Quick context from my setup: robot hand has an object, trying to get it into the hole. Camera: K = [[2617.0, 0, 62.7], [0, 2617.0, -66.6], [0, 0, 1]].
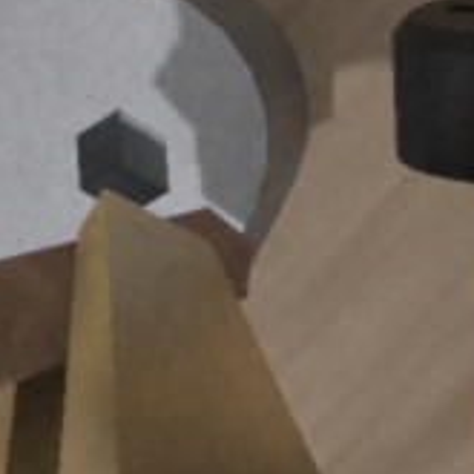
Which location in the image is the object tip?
[205, 262]

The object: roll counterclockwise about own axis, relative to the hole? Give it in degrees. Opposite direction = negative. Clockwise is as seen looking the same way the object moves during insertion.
-5

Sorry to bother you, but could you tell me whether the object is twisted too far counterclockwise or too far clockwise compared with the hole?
Clockwise

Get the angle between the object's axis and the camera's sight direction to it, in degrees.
25

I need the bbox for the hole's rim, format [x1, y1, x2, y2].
[76, 111, 168, 214]

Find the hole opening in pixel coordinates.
[122, 163]

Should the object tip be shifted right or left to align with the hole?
Left

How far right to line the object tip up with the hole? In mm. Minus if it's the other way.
-9.6

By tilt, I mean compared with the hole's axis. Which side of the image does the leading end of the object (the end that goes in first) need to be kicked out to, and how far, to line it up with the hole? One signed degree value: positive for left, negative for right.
4°

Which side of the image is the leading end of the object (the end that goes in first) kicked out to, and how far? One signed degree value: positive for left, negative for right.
-4°

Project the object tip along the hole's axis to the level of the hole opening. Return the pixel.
[248, 231]

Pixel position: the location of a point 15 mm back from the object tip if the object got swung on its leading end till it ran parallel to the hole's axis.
[122, 321]

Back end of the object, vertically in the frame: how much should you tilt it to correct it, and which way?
7°, down

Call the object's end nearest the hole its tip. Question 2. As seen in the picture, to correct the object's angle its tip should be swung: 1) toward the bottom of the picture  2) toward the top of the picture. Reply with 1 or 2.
2

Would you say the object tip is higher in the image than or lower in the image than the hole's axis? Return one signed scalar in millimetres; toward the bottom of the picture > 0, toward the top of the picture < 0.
4.0

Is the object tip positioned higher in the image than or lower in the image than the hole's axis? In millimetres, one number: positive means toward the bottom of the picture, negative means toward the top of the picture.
4.0
